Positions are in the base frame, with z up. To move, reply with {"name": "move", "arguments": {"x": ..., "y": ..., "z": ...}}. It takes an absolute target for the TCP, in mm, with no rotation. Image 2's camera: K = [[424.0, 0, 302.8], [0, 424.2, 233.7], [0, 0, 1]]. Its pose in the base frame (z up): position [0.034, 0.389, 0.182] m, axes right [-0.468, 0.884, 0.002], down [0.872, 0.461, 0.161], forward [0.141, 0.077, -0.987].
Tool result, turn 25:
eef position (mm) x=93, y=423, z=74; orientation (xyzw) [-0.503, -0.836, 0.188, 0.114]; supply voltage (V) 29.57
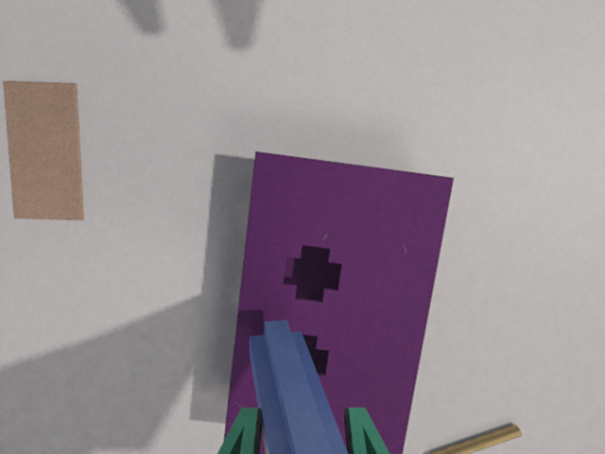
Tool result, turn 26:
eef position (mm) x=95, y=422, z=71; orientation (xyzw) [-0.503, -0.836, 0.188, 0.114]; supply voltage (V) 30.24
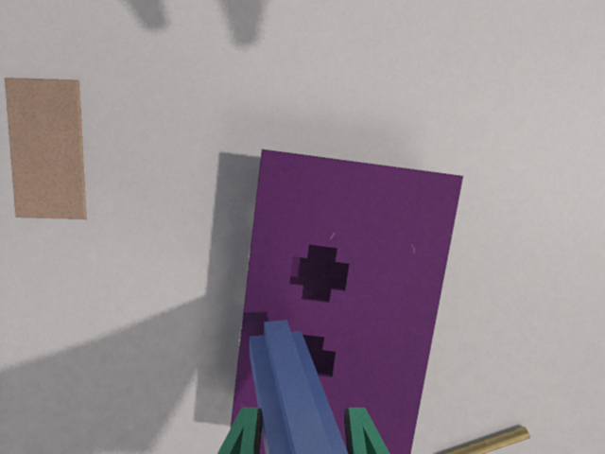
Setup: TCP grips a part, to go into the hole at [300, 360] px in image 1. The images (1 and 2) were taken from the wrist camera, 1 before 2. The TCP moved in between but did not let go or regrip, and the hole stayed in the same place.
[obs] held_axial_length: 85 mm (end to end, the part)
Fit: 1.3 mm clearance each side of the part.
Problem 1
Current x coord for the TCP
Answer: 95 mm
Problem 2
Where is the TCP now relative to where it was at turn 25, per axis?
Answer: x=2, y=-1, z=-3
